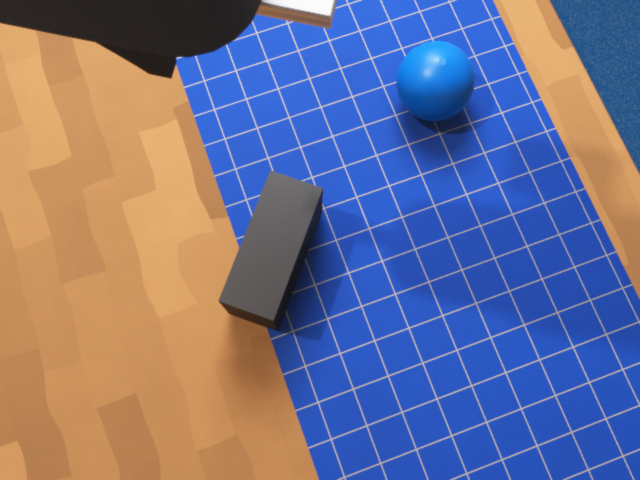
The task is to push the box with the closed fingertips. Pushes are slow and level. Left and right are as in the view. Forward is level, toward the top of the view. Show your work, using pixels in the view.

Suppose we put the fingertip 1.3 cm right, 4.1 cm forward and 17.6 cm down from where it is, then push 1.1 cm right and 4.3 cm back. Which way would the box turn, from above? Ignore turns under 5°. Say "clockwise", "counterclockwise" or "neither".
Center of mass: [274, 253]
Path: [251, 153] to [267, 219]
The line of the push goes through the center of mass.
The fingertip meets that side 57° from head-on, so it slides along it, and the force ends up left of the center of mass.
That turns it clockwise.
Answer: clockwise
